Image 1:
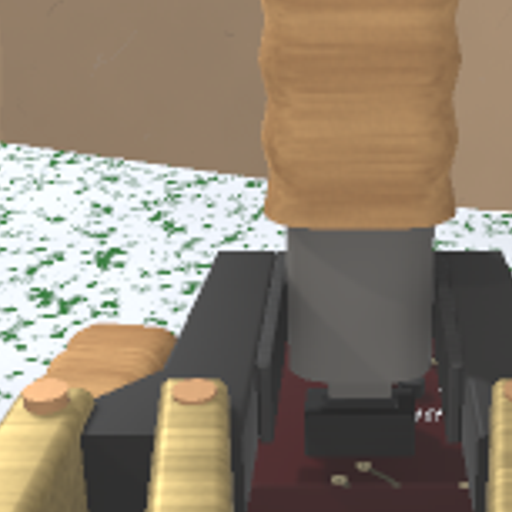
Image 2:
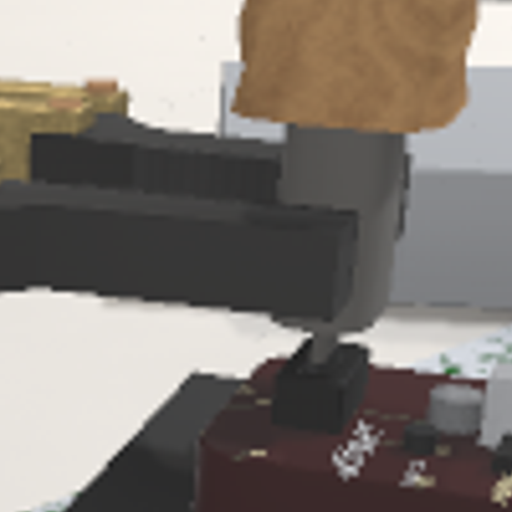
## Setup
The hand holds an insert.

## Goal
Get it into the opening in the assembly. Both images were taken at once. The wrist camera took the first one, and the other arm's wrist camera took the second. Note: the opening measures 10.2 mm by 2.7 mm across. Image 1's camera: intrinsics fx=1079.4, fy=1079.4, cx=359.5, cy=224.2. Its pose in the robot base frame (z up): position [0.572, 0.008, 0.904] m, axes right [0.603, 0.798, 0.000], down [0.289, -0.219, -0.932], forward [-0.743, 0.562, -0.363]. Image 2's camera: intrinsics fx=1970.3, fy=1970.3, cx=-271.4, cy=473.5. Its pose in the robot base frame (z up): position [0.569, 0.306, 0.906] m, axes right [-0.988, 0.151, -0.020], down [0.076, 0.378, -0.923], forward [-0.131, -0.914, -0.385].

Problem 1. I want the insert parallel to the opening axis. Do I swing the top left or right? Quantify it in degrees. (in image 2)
0 degrees
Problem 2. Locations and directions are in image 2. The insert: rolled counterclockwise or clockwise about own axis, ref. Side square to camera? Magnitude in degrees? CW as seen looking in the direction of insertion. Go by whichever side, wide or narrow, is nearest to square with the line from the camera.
Hard to tell from this view: somewhere between 18 degrees clockwise and 13 degrees counterclockwise. A closer look or another angle would help.
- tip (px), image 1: (359, 395)
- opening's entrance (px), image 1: (359, 400)
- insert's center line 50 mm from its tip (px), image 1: (359, 51)
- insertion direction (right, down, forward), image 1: [0.00, 0.93, 0.36]
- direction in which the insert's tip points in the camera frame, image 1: [0.00, 0.93, 0.36]
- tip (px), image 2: (324, 352)
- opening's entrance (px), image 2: (324, 359)
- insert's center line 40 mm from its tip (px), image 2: (358, 24)
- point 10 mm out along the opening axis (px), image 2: (332, 281)
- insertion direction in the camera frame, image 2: [0.02, 0.92, 0.39]
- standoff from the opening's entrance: 0.9 mm
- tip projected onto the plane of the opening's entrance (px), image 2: (324, 359)
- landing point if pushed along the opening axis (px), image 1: (359, 400)
